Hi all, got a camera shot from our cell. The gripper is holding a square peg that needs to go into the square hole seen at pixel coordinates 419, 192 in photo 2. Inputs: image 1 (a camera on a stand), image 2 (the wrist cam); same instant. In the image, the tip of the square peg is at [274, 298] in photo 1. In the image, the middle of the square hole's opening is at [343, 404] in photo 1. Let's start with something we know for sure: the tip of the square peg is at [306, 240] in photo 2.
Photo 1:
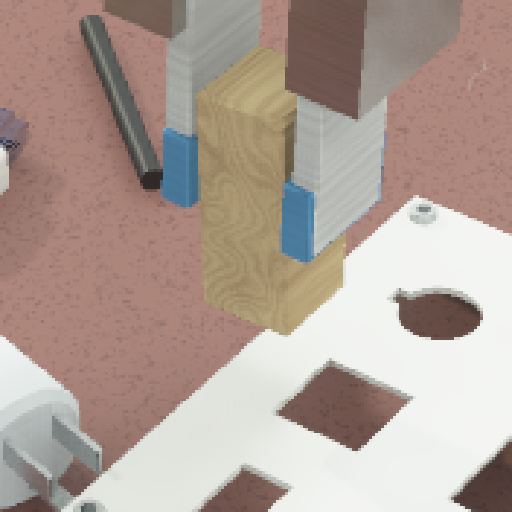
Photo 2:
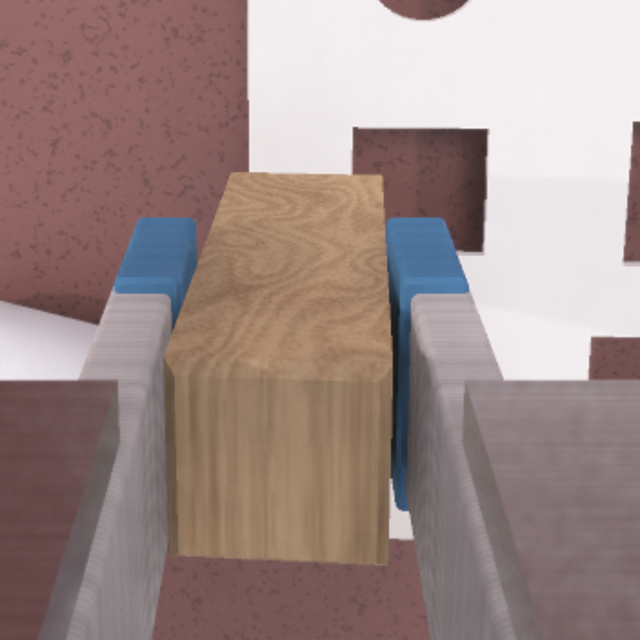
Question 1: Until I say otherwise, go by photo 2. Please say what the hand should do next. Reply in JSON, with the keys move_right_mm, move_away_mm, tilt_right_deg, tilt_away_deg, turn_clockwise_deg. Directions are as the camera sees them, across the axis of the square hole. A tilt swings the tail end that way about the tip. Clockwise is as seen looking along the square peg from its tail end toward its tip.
{"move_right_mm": 17.7, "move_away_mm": 2.2, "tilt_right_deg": 2, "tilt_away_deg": 0, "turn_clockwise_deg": 0}
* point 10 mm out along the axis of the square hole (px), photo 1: [344, 367]
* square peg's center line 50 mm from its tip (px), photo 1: [270, 93]
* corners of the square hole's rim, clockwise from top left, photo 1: [270, 412], [329, 358], [415, 396], [357, 452]
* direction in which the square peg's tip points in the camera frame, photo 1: [0.05, 0.74, 0.67]
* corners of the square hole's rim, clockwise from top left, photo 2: [352, 127], [489, 128], [484, 256], [350, 254]
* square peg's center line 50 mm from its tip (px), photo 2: [279, 452]
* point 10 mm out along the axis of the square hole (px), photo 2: [425, 216]
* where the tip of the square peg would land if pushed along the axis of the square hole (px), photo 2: [308, 190]
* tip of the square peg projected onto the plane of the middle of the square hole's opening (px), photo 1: [273, 372]
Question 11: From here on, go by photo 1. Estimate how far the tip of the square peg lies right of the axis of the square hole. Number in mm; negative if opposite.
-15
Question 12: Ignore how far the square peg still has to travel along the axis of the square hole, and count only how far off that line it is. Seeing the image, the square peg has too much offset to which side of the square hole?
The left
